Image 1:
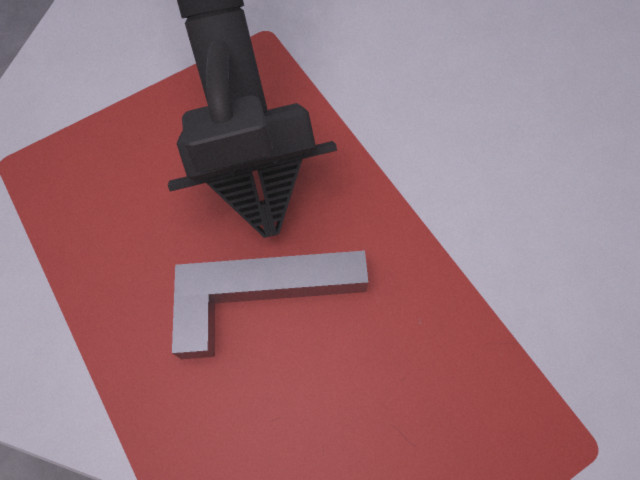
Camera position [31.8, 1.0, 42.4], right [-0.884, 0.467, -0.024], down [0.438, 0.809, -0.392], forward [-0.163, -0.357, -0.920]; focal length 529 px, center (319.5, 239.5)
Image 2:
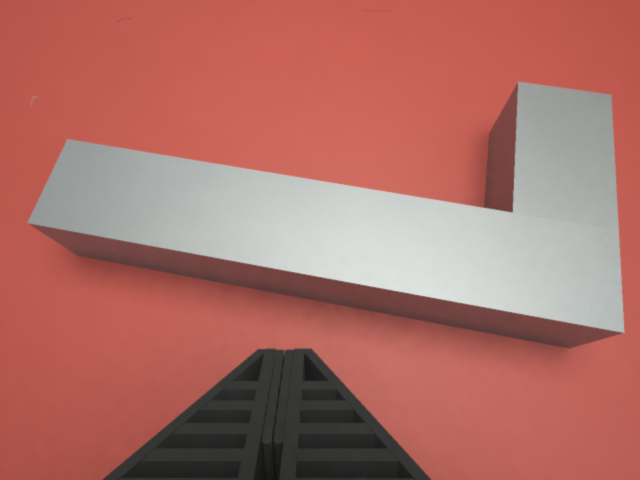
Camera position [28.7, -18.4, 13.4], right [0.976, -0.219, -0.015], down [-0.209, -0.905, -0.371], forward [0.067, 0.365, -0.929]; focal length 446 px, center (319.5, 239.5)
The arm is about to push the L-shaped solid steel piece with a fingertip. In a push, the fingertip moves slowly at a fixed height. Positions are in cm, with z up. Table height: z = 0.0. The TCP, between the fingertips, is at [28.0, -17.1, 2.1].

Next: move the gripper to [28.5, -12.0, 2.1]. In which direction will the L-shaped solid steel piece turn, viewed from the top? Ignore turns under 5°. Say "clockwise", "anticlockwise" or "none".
clockwise

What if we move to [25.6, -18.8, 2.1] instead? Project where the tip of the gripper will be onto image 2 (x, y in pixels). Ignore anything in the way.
[194, 470]

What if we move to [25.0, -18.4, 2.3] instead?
[167, 458]

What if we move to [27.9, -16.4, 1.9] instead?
[276, 344]

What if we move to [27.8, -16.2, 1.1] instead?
[276, 343]

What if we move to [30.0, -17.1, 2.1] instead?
[363, 352]
